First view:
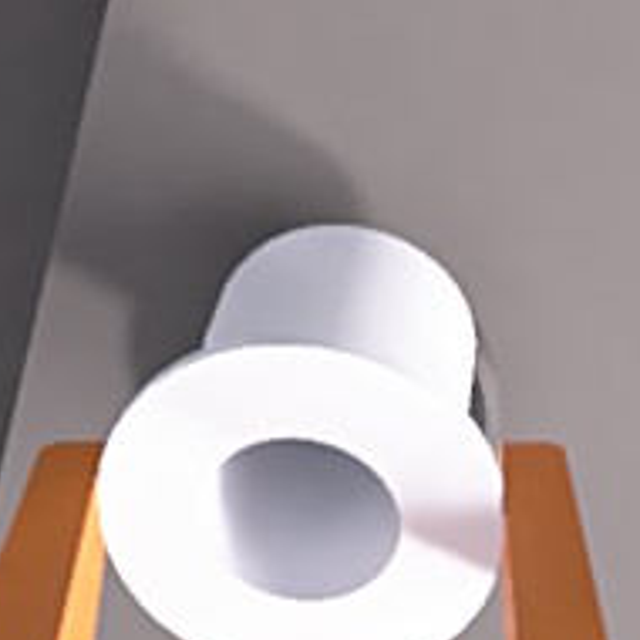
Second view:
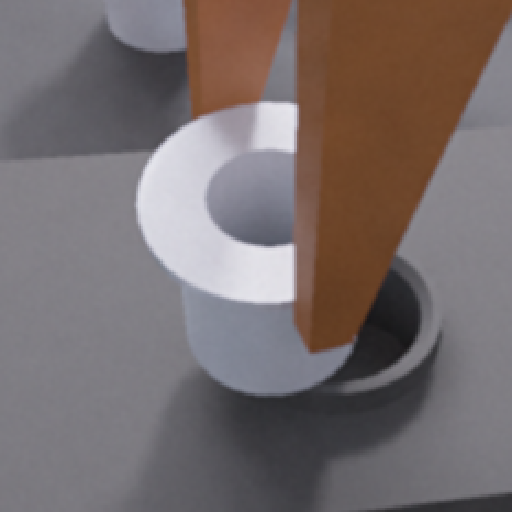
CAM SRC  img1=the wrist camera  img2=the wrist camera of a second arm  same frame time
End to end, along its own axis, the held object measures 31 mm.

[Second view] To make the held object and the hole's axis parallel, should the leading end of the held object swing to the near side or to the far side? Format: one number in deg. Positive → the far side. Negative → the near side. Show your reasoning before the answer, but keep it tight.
If it were straight, the held object would be seen about 39° from end-on
It's seen about 34° from end-on
Its back end leans 39 - 34 = 5° to the near side, so its leading end points to the far side
So: -5
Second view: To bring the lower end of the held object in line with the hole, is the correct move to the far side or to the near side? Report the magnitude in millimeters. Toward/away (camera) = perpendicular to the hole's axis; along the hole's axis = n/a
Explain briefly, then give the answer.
The second view: leading end at [273, 322], hole at [339, 309]
The first view: leading end at [343, 340], hole at [344, 421]
Let g be the gap along the axis, d the offset away from the second view's camera, and s the offset to the right in the second view
s ≈ -10.4 mm
In the second view it looks -1.8 mm out along the axis: 0.64 g + 0.77 d + 0.03 s = -1.8
In the first view it looks -0.4 mm across the axis (right is positive): 0.96 d - 0.29 s = -0.4
Solving: g = 2.0 mm, d = -3.6 mm
So: Far side, 3.6 mm
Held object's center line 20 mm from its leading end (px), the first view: [316, 451]
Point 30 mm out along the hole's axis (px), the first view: [335, 602]
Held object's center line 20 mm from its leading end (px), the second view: [271, 244]
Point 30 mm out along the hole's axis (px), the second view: [337, 175]
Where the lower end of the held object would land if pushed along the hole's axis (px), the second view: [273, 330]
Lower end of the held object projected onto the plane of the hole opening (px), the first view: [344, 331]
